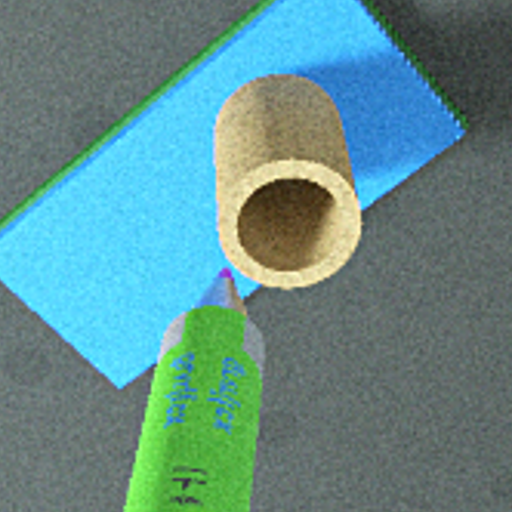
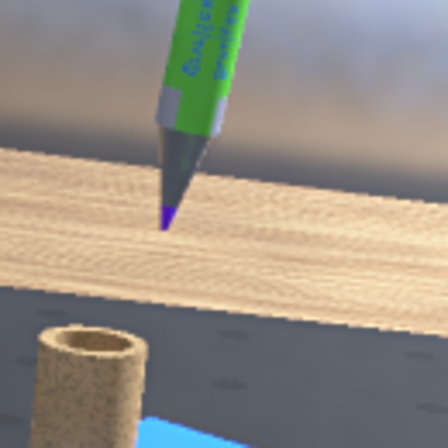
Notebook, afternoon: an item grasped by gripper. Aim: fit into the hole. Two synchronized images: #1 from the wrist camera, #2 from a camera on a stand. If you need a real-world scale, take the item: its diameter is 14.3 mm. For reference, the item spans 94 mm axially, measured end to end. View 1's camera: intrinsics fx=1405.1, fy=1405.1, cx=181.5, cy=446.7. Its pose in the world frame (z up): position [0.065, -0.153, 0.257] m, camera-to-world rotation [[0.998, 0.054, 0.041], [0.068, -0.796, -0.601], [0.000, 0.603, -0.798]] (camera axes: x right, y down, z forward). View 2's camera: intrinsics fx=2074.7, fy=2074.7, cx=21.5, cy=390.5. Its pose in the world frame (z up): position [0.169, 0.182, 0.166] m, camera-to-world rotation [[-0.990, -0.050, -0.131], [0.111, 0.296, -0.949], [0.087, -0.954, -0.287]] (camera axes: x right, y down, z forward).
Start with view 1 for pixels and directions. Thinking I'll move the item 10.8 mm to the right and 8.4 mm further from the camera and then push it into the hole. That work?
No. Tilt the item's rear end 6° to the right and 3° further from the camera, pivoting on its leading end. Then make that move, and guide it straight in.
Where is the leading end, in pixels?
[226, 271]
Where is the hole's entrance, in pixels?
[289, 225]
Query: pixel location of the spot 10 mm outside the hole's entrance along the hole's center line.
[293, 254]
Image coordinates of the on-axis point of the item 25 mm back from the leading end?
[212, 356]
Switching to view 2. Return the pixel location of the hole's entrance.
[93, 340]
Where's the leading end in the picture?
[163, 230]
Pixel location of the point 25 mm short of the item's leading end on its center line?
[188, 120]
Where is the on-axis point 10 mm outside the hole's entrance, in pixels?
[97, 298]
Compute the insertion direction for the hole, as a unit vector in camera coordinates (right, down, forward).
[-0.09, 0.95, 0.29]
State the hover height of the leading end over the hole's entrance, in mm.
27.8
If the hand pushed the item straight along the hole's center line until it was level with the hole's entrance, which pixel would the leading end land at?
[150, 351]
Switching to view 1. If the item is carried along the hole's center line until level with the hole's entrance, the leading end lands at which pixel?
[222, 187]
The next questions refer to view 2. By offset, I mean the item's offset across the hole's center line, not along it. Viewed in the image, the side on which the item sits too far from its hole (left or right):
Right
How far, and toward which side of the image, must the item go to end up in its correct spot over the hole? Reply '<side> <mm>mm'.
left 13.1mm
